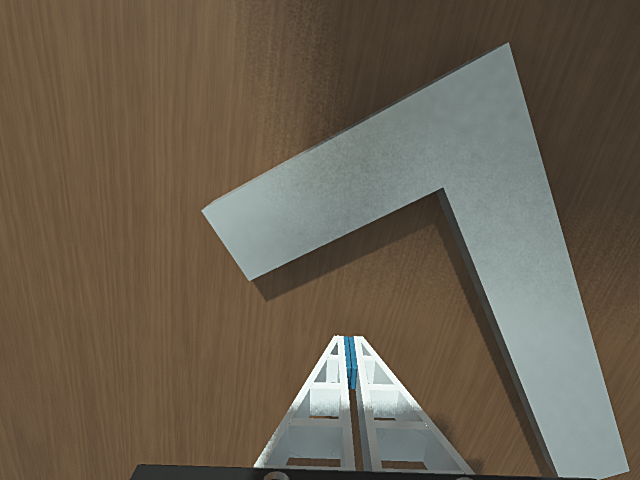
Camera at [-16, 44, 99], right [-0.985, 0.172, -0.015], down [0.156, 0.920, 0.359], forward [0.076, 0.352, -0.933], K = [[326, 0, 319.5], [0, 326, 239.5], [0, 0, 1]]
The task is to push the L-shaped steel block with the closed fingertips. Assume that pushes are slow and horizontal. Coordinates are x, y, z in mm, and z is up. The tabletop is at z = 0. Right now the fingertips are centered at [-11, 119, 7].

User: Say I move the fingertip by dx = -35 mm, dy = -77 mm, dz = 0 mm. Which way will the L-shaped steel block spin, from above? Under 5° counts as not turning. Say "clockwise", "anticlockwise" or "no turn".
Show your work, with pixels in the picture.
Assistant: The push goes from [347, 346] to [442, 84].
In the picture, it goes mostly up.
The center of mass is at [480, 285].
The push's line passes left of the center of mass.
Pushing up, left of the center of mass, turns it clockwise.
Answer: clockwise
